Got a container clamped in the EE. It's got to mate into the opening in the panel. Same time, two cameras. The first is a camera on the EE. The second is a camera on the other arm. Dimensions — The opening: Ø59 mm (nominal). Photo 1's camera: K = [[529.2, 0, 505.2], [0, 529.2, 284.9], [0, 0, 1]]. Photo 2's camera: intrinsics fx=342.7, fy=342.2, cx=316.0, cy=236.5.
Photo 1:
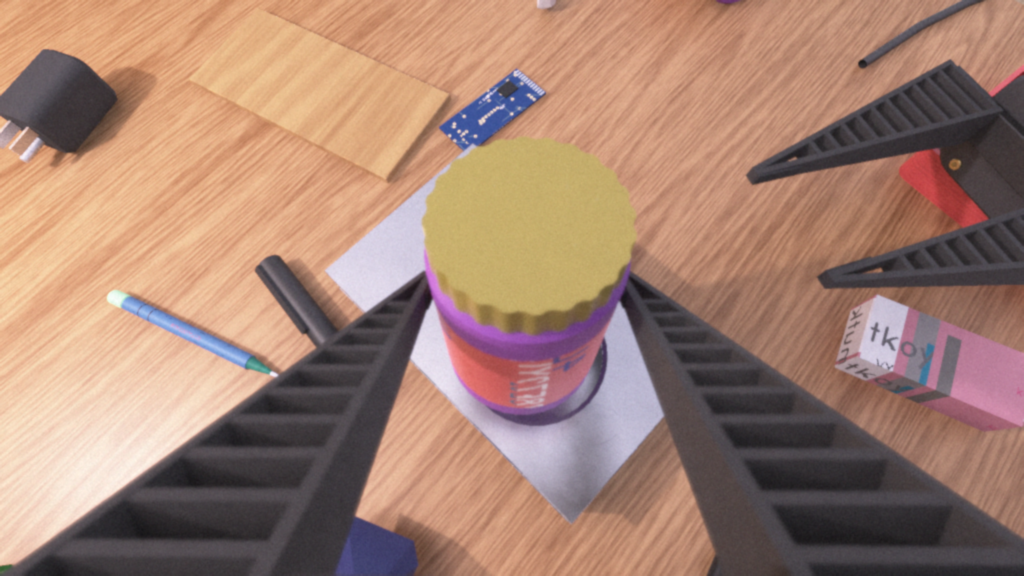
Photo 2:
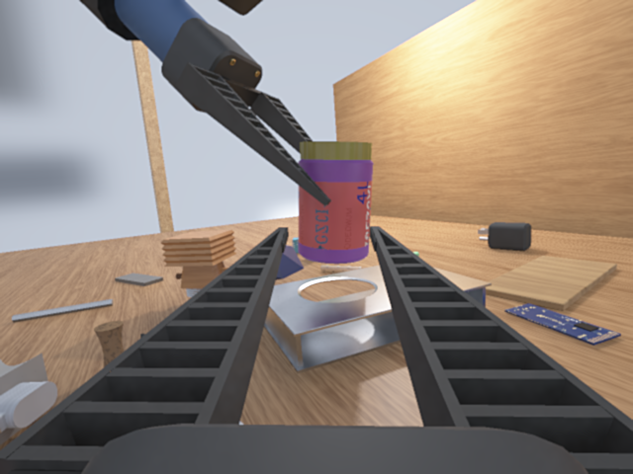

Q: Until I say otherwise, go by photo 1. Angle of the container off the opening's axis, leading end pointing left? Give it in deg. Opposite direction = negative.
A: 2
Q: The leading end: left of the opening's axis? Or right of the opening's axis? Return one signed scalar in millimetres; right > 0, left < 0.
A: -5.9
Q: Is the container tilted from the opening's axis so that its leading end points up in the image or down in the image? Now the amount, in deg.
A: down, 6°
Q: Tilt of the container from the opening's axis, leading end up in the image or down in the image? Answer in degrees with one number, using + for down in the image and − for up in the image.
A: 6
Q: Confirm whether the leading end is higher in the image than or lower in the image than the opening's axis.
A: lower
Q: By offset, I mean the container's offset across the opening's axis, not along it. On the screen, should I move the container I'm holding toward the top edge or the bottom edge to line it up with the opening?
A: top
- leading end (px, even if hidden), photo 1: [521, 344]
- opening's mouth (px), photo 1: [535, 352]
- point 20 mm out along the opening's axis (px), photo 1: [535, 339]
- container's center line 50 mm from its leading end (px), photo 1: [524, 284]
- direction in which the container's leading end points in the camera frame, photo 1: [0.00, 0.47, 0.89]
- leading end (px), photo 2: [333, 253]
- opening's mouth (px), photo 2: [337, 288]
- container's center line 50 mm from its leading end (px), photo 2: [334, 190]
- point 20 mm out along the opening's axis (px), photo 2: [335, 263]
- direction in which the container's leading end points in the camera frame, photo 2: [-0.01, 0.97, 0.23]
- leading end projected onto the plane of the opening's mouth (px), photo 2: [335, 286]
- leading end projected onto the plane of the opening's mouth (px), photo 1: [521, 360]
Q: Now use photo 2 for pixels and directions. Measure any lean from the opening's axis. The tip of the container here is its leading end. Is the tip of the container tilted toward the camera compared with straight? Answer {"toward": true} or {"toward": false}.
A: {"toward": false}
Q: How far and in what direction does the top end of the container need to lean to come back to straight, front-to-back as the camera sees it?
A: 4° away from the camera
